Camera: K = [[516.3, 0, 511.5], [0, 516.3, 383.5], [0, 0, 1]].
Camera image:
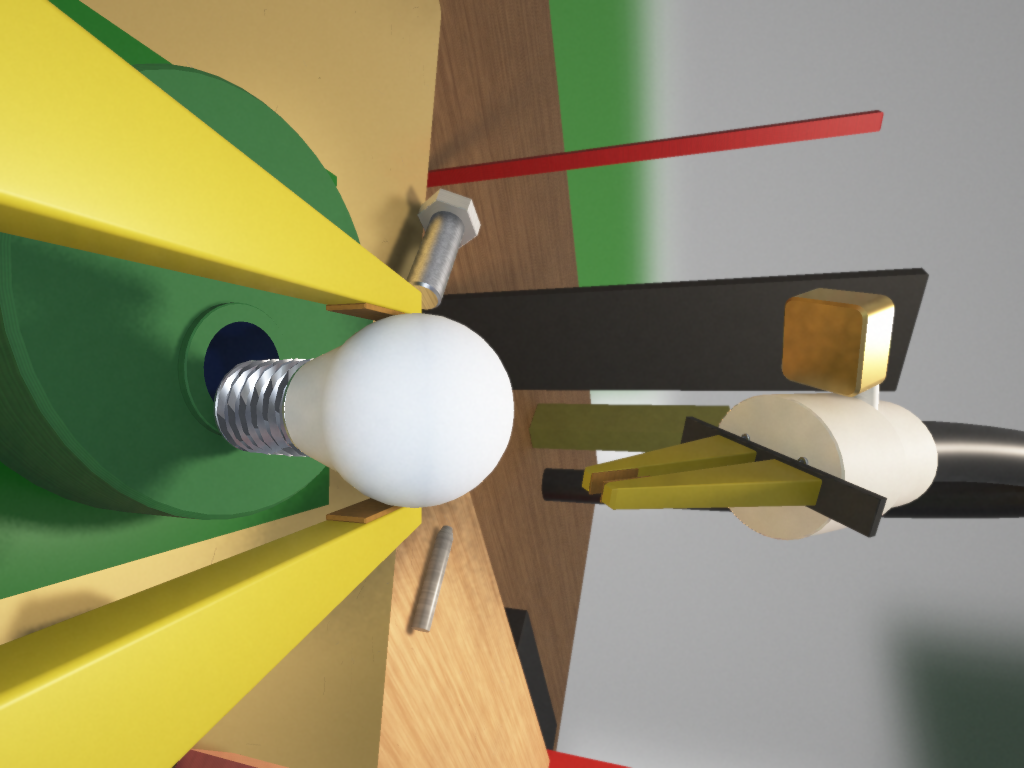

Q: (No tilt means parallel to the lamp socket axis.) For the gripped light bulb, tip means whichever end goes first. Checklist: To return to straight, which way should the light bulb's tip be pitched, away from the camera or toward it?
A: The tip should be pitched 7° toward the camera.
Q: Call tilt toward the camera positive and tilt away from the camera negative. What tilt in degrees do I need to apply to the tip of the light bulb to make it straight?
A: +7°
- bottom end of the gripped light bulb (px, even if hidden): [253, 406]
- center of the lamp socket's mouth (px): [245, 370]
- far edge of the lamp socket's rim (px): [280, 371]
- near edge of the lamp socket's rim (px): [203, 368]
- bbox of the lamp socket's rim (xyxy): [203, 321, 280, 418]
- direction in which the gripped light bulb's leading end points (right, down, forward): [-0.91, 0.00, 0.41]
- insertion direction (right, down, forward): [-0.96, 0.00, 0.30]
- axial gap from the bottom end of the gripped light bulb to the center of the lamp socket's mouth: 2.5 mm
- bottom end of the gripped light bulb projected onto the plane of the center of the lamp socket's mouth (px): [246, 406]
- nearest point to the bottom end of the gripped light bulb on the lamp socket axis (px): [252, 370]
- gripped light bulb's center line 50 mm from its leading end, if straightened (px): [415, 409]
